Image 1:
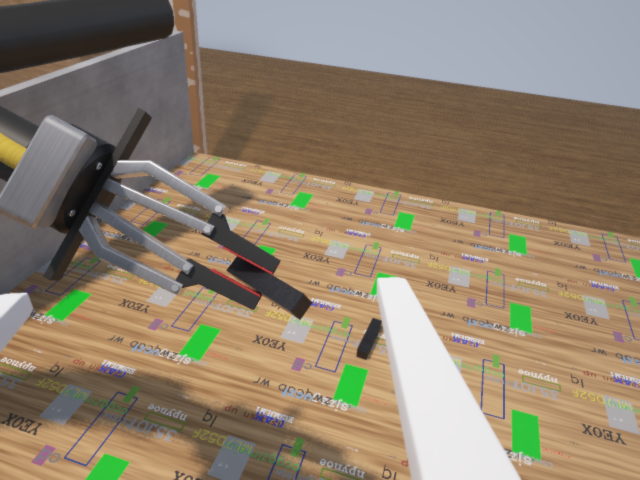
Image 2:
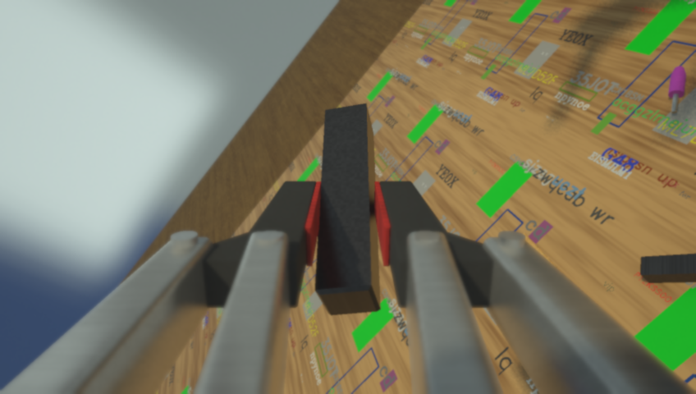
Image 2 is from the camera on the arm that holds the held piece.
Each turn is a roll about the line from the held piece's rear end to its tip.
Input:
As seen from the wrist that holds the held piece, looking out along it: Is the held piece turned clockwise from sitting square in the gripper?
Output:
No

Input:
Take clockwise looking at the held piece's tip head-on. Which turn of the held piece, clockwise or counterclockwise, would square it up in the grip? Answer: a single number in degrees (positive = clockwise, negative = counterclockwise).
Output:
-12

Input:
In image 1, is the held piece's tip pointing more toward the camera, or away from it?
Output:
Toward

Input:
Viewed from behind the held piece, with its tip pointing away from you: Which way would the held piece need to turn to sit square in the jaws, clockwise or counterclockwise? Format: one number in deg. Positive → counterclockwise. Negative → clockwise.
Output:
-12
